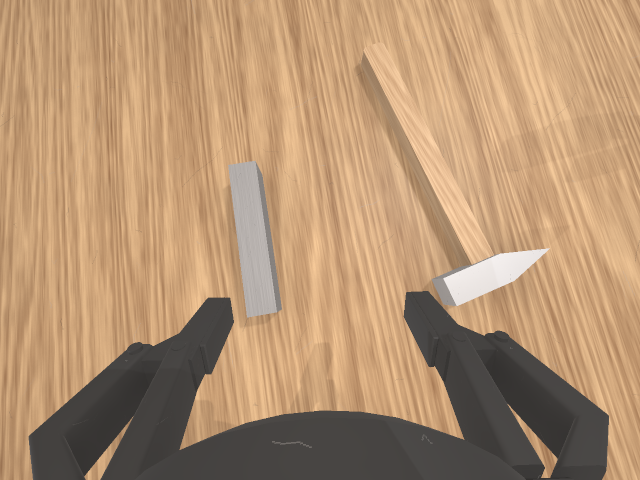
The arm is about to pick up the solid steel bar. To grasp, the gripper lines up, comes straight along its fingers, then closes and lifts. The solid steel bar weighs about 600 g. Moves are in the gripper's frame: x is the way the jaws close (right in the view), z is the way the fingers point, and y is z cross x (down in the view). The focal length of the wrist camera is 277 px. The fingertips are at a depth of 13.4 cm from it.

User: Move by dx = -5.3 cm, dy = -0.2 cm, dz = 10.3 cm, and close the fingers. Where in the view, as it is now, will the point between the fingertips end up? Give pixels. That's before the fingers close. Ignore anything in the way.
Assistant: (252, 235)

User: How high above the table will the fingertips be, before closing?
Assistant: 1.4 cm

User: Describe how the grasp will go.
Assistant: It's held firmly, and lifts cleanly.

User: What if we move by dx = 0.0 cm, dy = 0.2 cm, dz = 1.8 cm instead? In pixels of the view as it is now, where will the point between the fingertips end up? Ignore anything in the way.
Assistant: (318, 291)

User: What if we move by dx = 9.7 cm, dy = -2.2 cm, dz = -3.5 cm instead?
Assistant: (603, 301)
